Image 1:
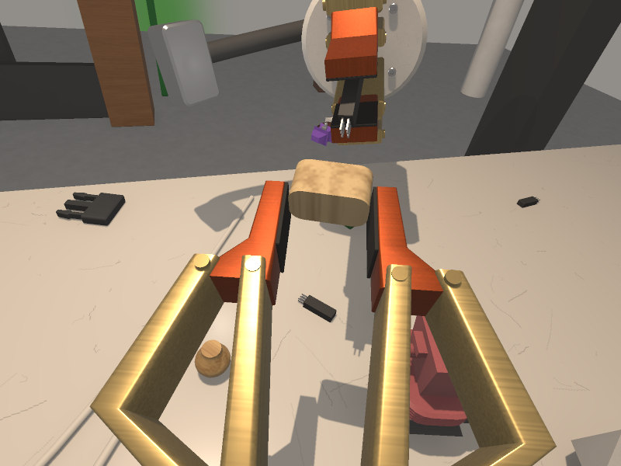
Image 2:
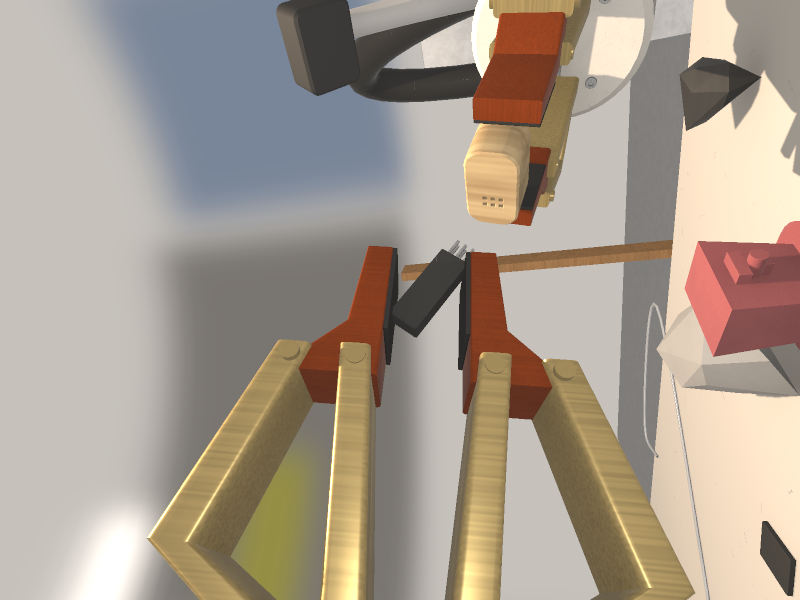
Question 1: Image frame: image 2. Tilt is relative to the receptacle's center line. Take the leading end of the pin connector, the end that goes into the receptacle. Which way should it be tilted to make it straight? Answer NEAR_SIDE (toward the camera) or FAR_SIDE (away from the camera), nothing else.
FAR_SIDE
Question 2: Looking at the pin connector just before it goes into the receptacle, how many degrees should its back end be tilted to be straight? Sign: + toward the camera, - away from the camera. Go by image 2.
+6°
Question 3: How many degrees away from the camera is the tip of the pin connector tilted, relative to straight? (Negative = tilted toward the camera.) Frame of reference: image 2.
-6°
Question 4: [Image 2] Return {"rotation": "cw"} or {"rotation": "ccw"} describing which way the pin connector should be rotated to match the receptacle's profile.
{"rotation": "ccw"}
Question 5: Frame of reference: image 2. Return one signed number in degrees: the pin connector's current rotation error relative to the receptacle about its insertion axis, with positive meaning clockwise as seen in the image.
9
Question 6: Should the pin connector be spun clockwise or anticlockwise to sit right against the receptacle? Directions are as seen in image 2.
anticlockwise
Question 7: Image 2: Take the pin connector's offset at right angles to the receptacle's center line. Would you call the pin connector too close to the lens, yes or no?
Yes
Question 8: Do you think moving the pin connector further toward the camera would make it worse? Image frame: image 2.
Yes
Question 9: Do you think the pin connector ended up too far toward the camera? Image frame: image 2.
Yes
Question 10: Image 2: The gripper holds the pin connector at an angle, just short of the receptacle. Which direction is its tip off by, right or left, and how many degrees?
Right, 17 degrees
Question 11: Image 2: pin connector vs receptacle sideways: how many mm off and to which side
3 mm, left
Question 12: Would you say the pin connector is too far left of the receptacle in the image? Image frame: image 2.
Yes
